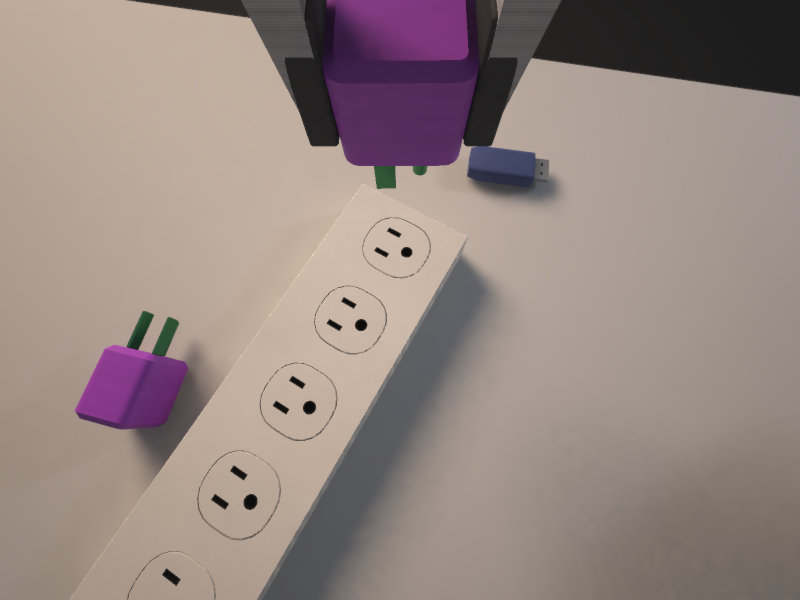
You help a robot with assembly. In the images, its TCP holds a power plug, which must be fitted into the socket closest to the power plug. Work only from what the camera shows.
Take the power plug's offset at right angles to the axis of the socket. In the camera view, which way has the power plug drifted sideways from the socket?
To the right
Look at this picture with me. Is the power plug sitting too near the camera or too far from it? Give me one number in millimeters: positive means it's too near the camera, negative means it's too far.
+2.9 mm
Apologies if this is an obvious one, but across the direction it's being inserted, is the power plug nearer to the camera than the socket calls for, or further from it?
nearer
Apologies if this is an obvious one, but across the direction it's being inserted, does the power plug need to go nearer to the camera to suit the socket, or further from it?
further
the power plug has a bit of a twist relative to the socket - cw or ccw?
ccw
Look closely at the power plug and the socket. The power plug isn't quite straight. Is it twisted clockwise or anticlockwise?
anticlockwise
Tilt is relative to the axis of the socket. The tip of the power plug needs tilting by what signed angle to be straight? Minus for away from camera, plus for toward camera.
+2.5°
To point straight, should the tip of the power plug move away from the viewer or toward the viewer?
toward
